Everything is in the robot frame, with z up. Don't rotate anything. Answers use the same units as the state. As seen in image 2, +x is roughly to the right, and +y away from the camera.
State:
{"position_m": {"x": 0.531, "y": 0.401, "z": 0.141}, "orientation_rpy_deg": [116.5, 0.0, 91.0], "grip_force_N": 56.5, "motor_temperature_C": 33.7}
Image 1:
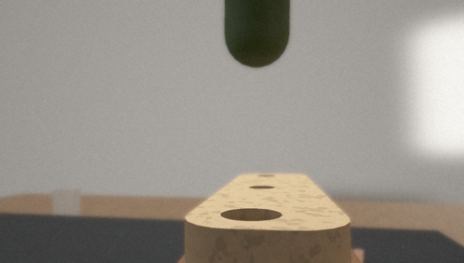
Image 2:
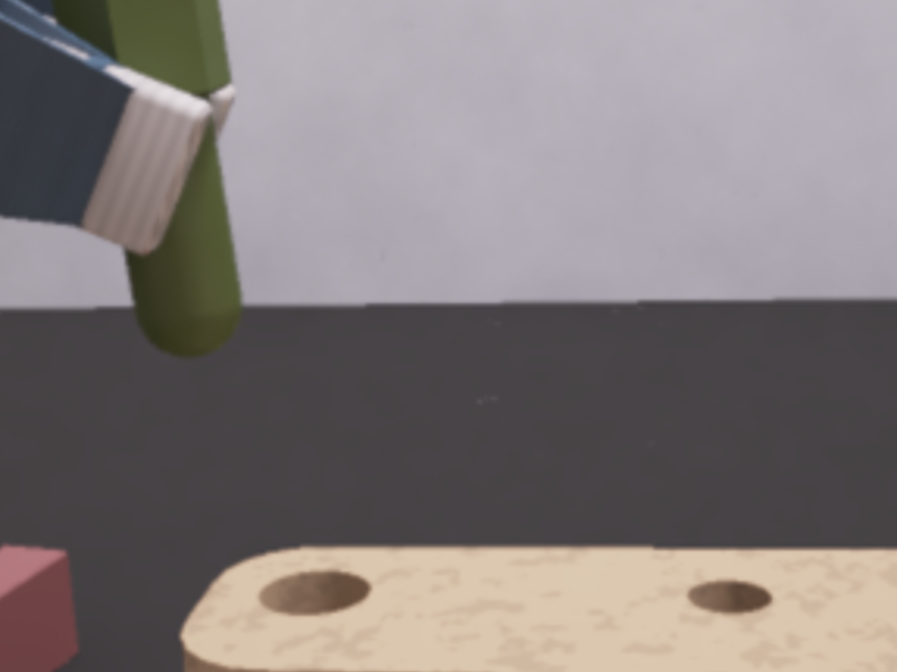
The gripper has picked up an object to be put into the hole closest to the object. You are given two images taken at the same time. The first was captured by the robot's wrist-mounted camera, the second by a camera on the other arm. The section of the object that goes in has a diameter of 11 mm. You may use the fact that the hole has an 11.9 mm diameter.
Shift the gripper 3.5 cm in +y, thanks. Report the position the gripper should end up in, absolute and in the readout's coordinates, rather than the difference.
{"x": 0.531, "y": 0.436, "z": 0.141}
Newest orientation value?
[116.5, 0.0, 91.0]
